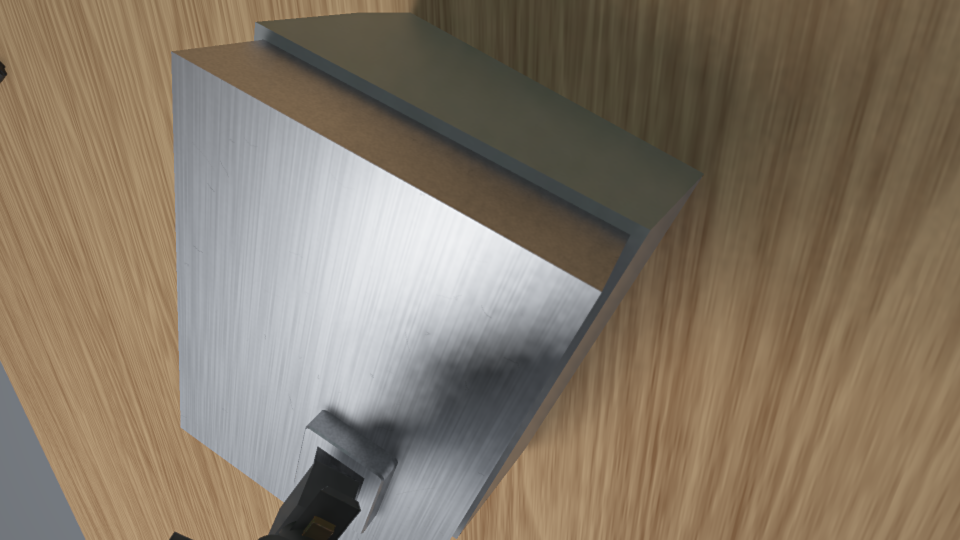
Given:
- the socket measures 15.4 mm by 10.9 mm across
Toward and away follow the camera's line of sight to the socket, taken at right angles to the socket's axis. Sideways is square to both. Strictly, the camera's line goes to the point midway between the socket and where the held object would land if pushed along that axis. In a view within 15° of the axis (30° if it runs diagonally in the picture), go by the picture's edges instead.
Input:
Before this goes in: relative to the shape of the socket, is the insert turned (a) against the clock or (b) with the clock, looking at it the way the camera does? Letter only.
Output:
b

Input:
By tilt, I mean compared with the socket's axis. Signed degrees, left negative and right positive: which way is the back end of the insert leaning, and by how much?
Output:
+17°

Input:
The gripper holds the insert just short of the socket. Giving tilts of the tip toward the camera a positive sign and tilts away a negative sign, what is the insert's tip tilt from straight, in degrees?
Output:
-19°

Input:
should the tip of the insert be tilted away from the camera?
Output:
no

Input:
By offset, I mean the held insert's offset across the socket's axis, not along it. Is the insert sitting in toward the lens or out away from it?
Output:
in

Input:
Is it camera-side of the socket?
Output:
Yes.

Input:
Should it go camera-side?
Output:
No.
